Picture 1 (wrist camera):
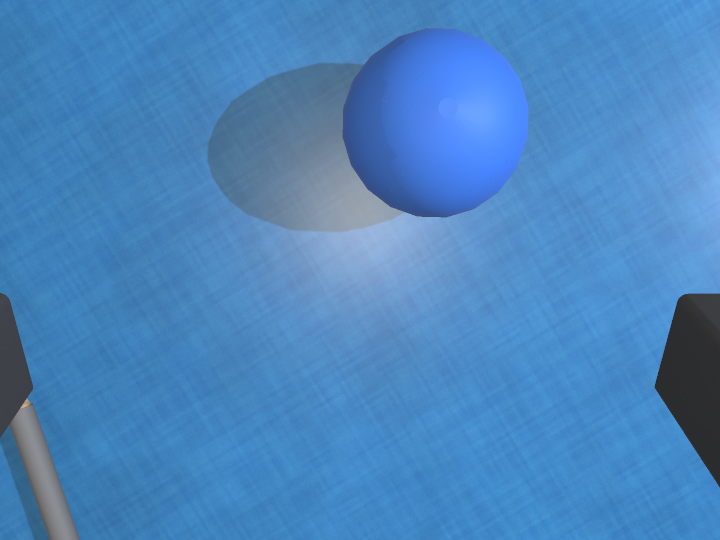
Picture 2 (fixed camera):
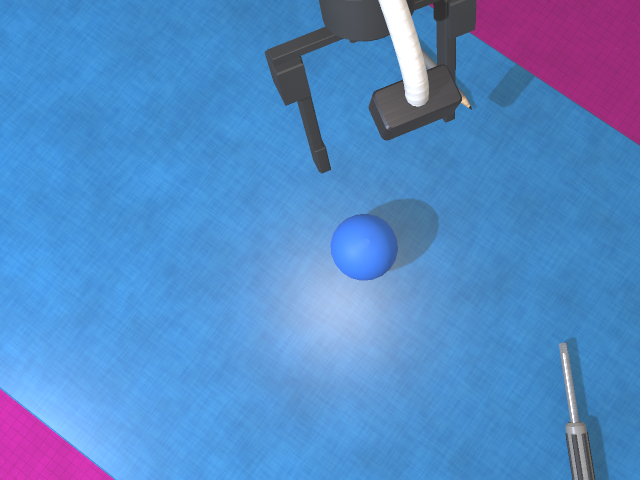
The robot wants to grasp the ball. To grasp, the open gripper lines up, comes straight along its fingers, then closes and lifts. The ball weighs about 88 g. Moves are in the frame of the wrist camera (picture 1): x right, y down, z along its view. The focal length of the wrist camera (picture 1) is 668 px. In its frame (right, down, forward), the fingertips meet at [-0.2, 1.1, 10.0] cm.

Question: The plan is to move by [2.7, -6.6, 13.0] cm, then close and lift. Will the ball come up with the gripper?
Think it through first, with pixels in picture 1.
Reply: Open fingertips: [294, 109] and [571, 111]
Their height above the table: 4.1 cm
Way in: clear.
The fingers overlap it by 2.7 cm from their tips.
Width at the pads: 6.3 cm
Once gripped, the pads press on it about 10° from head-on.
Weight: about 88 g
Center of mass: [434, 125]
The pads can hold that.
Answer: Yes
